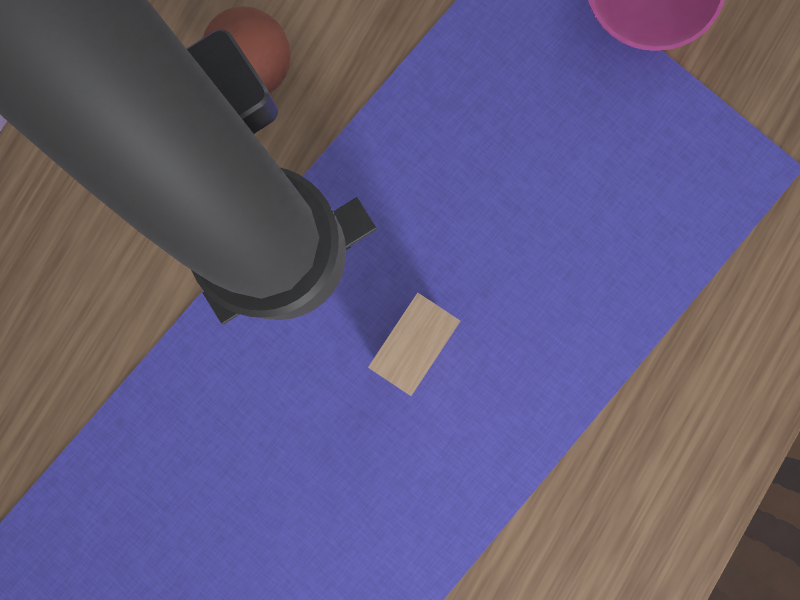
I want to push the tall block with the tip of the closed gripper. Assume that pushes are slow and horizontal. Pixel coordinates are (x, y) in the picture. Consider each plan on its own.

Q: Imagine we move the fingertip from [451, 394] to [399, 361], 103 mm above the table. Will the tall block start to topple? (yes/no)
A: yes

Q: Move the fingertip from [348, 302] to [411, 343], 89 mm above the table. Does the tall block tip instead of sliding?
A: Yes
